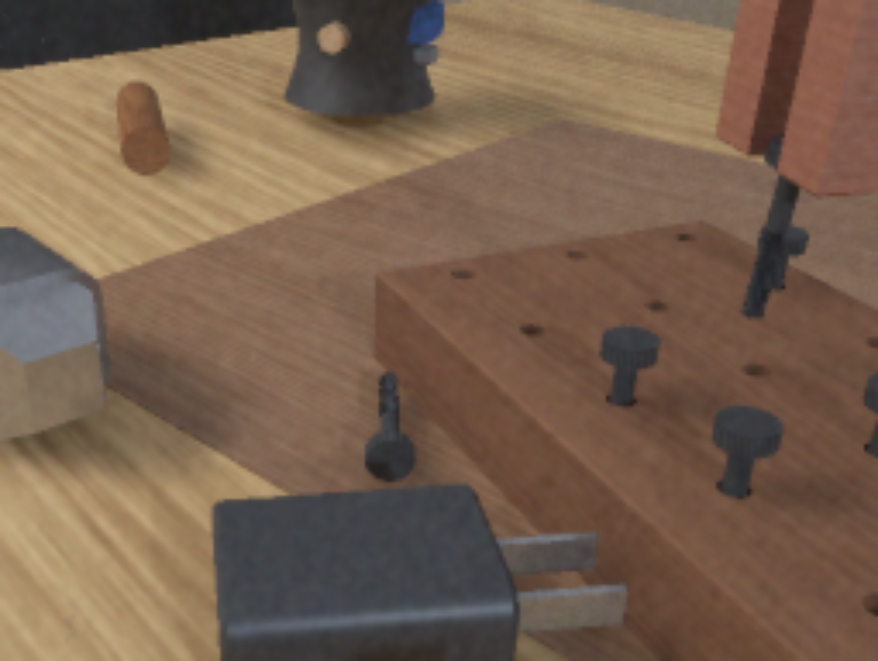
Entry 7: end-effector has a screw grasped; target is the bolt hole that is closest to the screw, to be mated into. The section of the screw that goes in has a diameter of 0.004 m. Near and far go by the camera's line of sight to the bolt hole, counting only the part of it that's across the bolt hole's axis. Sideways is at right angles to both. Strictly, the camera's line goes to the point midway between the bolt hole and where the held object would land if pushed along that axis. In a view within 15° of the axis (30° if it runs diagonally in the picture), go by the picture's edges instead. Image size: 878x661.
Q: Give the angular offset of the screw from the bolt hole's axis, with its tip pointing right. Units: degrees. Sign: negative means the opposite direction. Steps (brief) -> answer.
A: Tip at [752, 314]
20 mm back along its center line: [781, 209]
If it were straight, that would be at [775, 208]
The difference has a component of 6.0 px right
At about 6.28 px/mm, that's 6.0 / 6.28 = 1.0 mm
Its tail end leans asin(1.0 / 20) = 3° that way, so its tip points left
So: -3

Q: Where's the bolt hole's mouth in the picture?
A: [756, 370]

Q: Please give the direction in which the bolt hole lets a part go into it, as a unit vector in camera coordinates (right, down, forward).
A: [0.00, 0.86, 0.51]

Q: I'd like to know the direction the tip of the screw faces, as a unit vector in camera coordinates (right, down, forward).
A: [-0.04, 0.85, 0.53]

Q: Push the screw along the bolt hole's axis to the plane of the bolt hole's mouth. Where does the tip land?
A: [741, 364]
